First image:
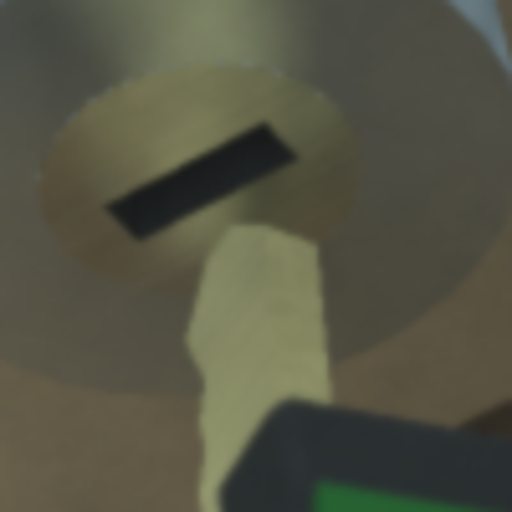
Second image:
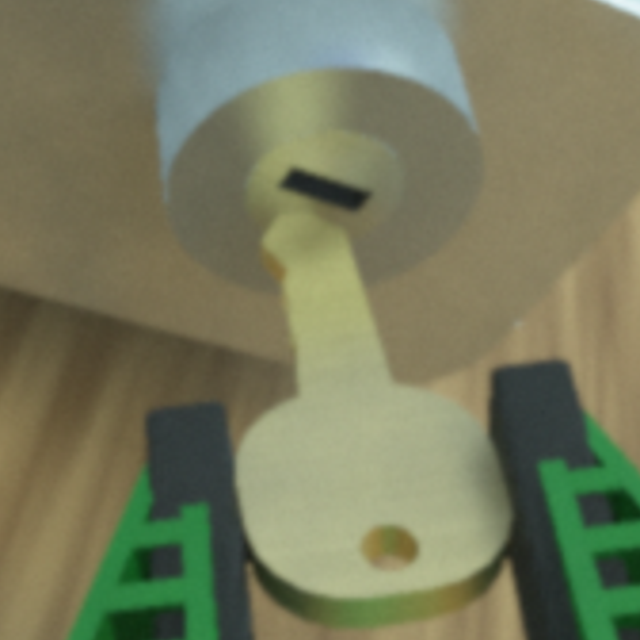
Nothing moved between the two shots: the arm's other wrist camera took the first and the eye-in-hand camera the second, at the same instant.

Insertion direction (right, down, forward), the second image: [-0.10, -0.70, 0.70]
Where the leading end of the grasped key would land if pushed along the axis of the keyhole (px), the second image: (292, 221)
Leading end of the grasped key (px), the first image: (244, 252)
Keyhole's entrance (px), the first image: (200, 181)

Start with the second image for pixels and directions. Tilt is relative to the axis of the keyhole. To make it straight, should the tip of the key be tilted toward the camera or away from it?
The tip should be tilted 5.8° toward the camera.

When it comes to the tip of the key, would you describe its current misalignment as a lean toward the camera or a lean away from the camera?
Away
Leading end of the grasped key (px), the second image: (292, 224)
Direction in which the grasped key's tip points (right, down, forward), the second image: [-0.16, -0.62, 0.77]

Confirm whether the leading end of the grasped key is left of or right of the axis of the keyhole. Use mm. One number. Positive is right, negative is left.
-3.2
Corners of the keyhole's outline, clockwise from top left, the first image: (102, 205), (264, 119), (300, 158), (139, 241)

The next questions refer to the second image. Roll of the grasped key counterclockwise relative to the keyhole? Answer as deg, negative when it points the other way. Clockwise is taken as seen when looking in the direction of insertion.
+29.4

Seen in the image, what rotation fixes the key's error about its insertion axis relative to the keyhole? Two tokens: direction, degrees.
clockwise 29.4
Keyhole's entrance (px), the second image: (325, 189)
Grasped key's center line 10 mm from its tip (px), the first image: (254, 411)
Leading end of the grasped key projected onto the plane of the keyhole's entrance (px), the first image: (243, 246)
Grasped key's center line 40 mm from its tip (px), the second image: (399, 602)

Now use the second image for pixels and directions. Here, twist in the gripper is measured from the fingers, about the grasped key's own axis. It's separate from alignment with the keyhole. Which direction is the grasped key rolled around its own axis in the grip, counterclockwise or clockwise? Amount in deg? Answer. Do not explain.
Clockwise, 4.4 deg
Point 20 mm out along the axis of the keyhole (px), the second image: (359, 375)

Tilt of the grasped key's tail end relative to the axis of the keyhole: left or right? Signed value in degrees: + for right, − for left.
+4.6

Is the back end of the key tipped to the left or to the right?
right
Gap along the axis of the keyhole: 0.4 mm

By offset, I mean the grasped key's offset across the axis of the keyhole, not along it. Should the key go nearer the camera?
Yes
